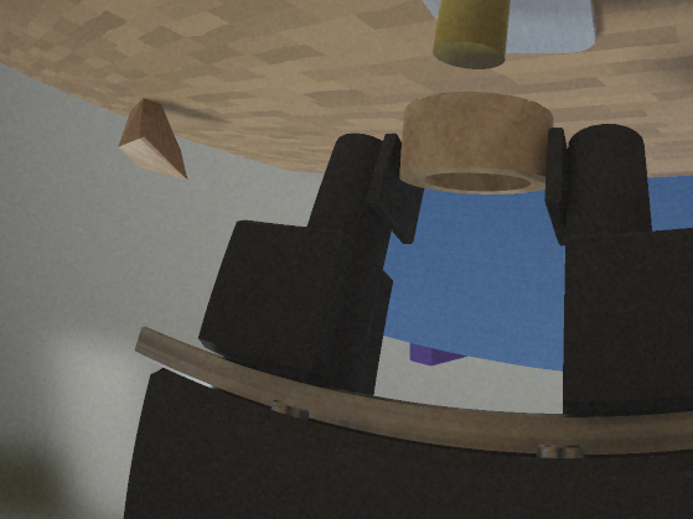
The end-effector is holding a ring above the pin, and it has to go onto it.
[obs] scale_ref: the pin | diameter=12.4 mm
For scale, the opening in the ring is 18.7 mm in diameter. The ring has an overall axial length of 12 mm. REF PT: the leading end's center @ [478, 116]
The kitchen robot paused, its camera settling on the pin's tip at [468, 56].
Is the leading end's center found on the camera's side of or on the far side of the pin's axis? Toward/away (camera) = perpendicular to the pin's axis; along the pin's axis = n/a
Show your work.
Leading end at [478, 116], pin at [468, 56]
Gap along the axis ≈ 8.1 mm
Pushed straight on, it lands at [482, 74]
Its miss has a component of 16.2 px away from the camera
Scale that way ≈ 1.95 px/mm
Offset = 16.2 / 1.95 = 8.3 mm
Final answer: far side
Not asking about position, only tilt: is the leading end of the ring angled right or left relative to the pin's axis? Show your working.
Leading end at [478, 116]
10 mm back along its center line: [477, 171]
If it were straight, that would be at [474, 172]
The difference has a component of 2.9 px right
At about 5.76 px/mm, that's 2.9 / 5.76 = 0.5 mm
Its back end leans asin(0.5 / 10) = 3° that way, so its leading end points left
Final answer: left
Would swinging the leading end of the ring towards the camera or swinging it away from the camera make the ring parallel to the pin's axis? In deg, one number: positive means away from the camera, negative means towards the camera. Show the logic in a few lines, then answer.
Leading end at [478, 116]
10 mm back along its center line: [477, 171]
If it were straight, that would be at [474, 172]
The difference has a component of 0.4 px towards the camera
At about 0.79 px/mm, that's 0.4 / 0.79 = 0.5 mm
Its back end leans asin(0.5 / 10) = 3° that way, so its leading end points away from the camera
Final answer: -3
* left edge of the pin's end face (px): [432, 52]
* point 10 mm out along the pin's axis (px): [462, 113]
